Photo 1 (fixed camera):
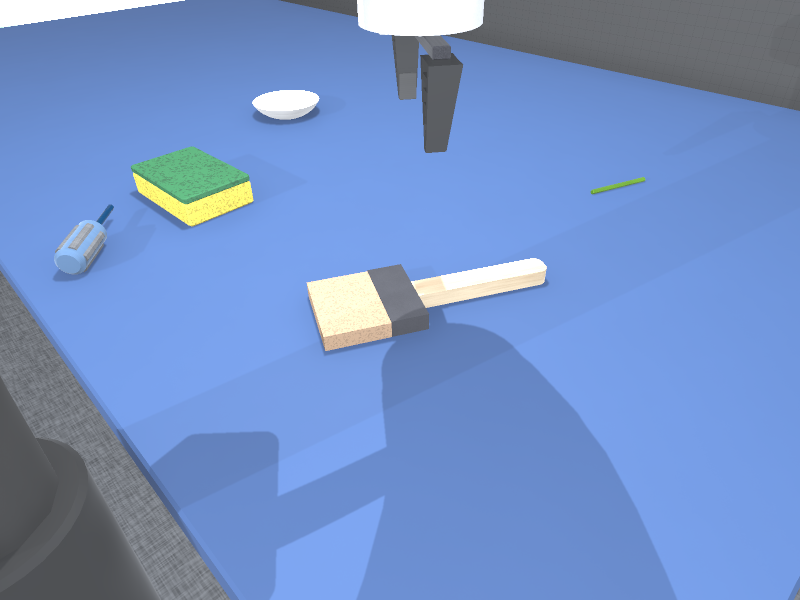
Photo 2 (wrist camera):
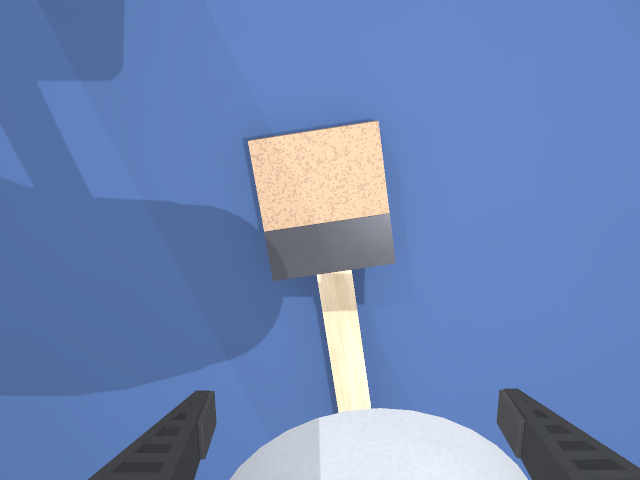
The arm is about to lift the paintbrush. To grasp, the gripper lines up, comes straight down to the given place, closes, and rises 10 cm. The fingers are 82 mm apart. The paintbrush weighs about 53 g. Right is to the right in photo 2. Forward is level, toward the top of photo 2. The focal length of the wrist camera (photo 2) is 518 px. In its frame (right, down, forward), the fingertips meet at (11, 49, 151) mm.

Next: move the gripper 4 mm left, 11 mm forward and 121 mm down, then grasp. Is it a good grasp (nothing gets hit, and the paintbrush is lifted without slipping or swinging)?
Yes

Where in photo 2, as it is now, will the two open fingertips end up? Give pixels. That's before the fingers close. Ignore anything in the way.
(252, 257) and (412, 256)

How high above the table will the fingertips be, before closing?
8 mm

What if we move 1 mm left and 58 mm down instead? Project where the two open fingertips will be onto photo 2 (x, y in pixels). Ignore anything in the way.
(240, 327) and (445, 326)

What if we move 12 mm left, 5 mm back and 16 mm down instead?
(188, 395) and (442, 393)

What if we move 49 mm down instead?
(240, 336) and (454, 335)

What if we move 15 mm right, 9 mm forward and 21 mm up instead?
(258, 419) and (588, 417)

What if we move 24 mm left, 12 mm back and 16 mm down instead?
(152, 413) and (403, 412)

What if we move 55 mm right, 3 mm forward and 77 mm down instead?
(376, 304) and (565, 302)

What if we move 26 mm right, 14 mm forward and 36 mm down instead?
(308, 314) and (540, 312)
